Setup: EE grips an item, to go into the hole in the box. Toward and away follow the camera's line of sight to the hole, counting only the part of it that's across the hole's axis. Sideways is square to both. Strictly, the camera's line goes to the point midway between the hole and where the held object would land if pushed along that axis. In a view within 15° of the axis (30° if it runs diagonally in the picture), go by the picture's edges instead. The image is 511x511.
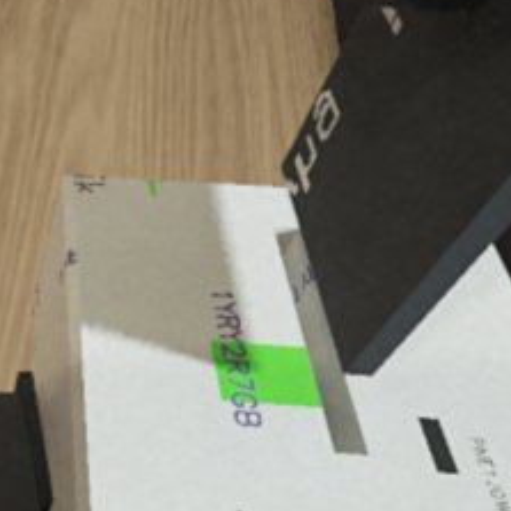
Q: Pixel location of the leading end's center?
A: (320, 262)

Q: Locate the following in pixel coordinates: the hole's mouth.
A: (315, 328)

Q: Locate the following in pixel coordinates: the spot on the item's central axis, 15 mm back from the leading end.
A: (434, 87)

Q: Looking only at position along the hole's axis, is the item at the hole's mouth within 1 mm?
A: No

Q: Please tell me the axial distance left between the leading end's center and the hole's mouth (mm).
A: 3 mm

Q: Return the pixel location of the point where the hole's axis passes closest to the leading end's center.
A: (332, 305)

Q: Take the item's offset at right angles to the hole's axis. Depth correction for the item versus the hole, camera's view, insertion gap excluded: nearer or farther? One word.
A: nearer

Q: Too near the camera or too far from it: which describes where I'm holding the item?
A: Too far from it.
